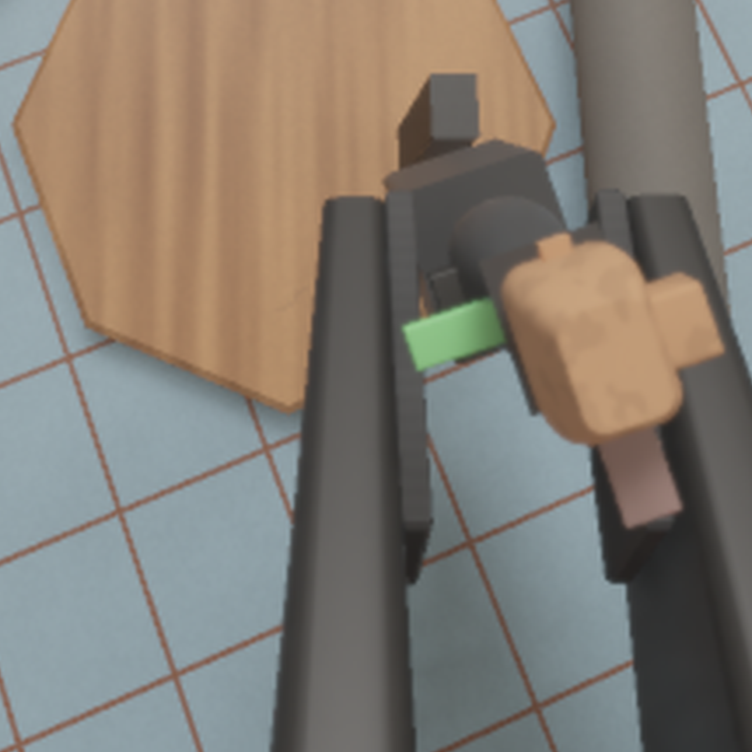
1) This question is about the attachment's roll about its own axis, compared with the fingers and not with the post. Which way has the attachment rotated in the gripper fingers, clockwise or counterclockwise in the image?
Counterclockwise
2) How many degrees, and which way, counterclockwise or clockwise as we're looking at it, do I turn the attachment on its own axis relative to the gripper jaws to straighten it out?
18 degrees clockwise
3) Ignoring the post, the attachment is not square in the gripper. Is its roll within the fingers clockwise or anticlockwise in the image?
Anticlockwise
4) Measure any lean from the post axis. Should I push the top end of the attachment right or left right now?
Right
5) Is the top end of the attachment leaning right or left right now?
Left
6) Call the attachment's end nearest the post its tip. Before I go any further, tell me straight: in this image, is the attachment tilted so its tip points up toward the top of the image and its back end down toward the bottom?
Yes
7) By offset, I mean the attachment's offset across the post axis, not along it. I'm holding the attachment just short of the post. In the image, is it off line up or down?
down
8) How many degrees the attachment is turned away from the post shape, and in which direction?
18° counterclockwise
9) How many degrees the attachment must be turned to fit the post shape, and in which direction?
18° clockwise
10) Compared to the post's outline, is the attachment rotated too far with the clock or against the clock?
against
